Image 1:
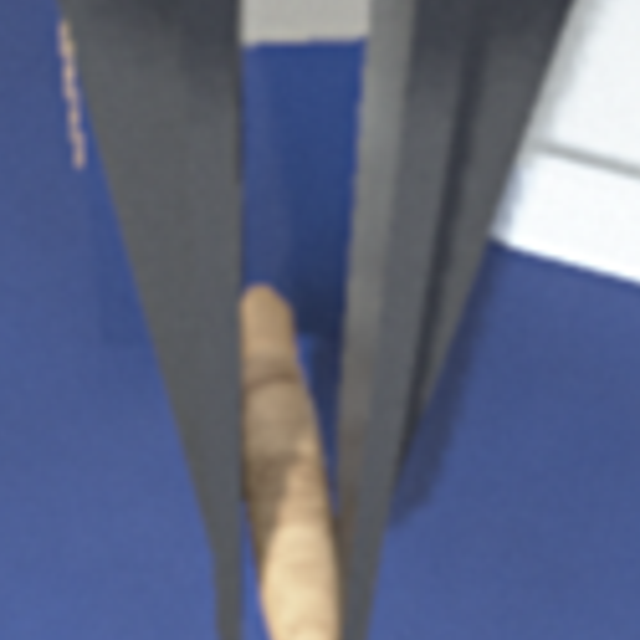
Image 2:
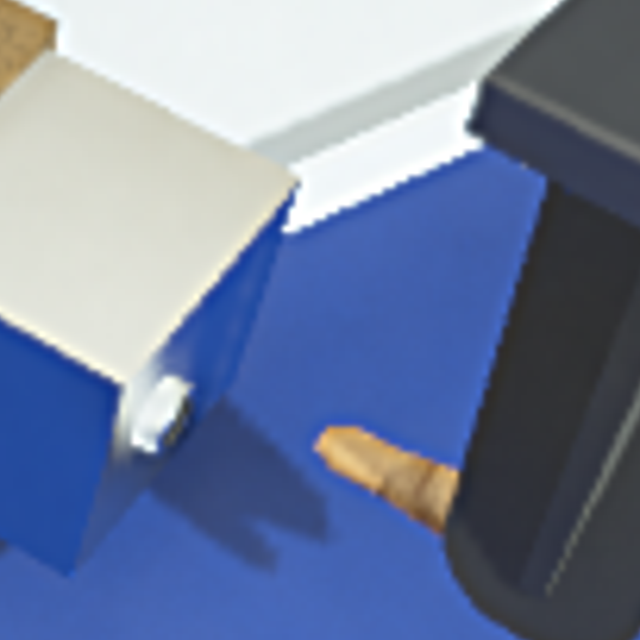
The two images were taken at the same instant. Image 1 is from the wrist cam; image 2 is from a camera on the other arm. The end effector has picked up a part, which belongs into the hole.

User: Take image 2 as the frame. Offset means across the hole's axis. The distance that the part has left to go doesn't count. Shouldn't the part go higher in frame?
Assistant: No

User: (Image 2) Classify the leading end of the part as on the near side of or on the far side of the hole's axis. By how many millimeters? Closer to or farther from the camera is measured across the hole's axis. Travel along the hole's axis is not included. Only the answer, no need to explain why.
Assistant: 1 mm to the far side

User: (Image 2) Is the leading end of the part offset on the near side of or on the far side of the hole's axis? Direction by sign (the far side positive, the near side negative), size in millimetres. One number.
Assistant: 1

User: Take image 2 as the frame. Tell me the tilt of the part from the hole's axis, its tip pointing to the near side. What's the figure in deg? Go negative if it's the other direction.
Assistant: 2

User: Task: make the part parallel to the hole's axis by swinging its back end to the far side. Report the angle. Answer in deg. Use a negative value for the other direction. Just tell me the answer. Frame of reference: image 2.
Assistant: -2
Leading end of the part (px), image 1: [259, 297]
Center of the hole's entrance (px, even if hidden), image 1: [194, 205]
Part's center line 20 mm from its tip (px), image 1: [284, 473]
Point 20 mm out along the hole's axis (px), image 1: [206, 370]
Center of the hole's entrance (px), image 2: [177, 423]
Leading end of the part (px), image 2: [322, 438]
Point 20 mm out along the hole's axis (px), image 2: [331, 509]
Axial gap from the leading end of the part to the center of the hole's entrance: 15 mm
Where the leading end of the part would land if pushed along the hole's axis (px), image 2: [207, 375]
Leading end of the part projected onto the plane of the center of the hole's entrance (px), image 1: [249, 174]

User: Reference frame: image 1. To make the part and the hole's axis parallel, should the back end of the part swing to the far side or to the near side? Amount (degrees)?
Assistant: 0°
